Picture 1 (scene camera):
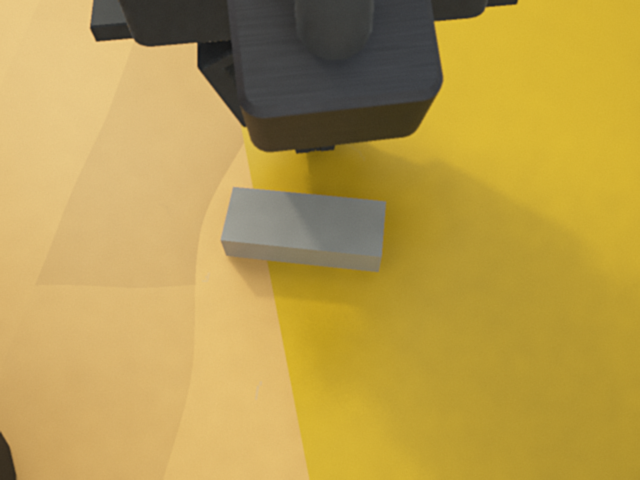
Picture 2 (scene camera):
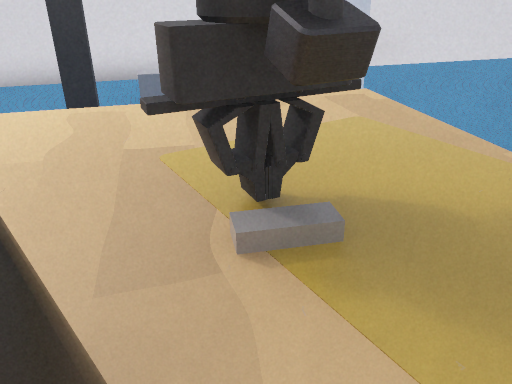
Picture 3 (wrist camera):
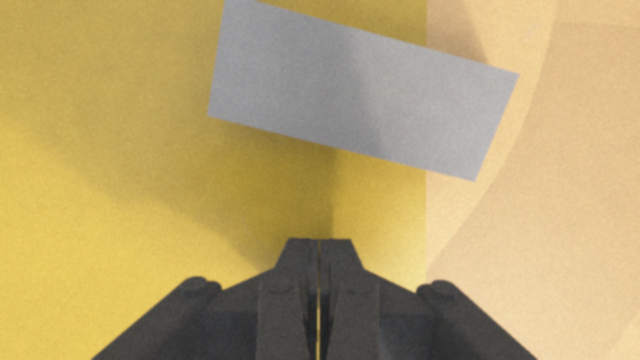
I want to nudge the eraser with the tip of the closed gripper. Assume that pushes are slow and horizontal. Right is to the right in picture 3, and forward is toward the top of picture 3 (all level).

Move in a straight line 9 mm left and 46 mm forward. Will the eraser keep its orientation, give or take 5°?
No.
